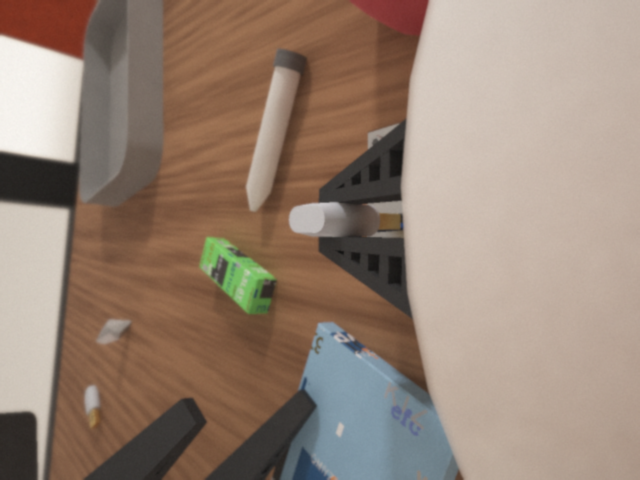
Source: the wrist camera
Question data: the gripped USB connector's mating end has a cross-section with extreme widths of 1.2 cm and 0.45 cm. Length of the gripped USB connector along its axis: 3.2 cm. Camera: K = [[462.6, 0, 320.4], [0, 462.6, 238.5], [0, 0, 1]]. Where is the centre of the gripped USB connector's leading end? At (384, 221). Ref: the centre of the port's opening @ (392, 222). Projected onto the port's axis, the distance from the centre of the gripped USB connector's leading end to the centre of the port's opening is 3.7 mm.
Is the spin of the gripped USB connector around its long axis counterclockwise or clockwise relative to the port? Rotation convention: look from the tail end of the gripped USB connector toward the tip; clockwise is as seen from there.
Clockwise

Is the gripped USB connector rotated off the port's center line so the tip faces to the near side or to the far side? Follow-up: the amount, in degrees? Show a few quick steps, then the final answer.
If it were straight, the gripped USB connector would be seen about 41° from end-on
It's seen about 37° from end-on
Its tail end leans 41 - 37 = 4° to the near side, so its tip points to the far side
Final answer: Far side, 4 degrees
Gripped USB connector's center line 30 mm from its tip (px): (311, 219)
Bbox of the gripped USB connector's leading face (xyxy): [368, 213, 400, 229]
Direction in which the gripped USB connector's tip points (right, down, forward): [0.71, -0.01, 0.71]
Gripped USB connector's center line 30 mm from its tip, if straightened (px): (306, 209)
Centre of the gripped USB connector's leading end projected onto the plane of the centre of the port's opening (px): (392, 223)
